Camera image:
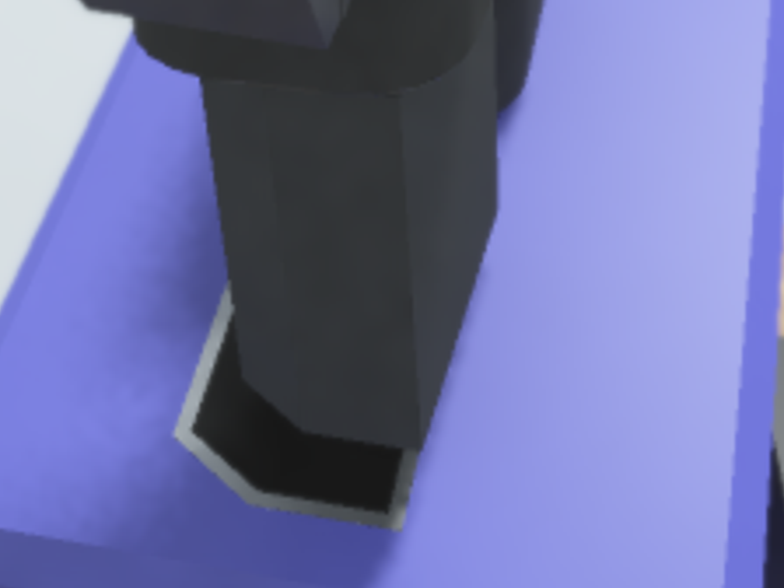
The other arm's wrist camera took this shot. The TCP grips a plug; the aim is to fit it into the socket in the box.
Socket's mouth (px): (323, 349)
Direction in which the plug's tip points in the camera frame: [0.06, 0.81, 0.59]
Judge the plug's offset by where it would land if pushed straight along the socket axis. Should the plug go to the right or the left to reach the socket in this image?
The left
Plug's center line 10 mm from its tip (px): (354, 121)
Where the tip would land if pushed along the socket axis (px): (371, 341)
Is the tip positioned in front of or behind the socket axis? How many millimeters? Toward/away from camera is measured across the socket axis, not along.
Behind, 0.3 mm
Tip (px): (370, 311)
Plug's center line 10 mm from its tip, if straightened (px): (364, 136)
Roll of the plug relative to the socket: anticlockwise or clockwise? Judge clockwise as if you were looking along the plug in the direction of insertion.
Clockwise
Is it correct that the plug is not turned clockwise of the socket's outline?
No
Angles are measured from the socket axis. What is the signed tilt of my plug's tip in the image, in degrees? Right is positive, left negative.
1.9°
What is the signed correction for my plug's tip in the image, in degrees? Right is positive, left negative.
-1.9°
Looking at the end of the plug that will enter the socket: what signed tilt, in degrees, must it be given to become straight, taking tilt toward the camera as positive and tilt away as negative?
-5.1°
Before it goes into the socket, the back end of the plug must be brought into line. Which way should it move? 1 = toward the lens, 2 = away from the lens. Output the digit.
1
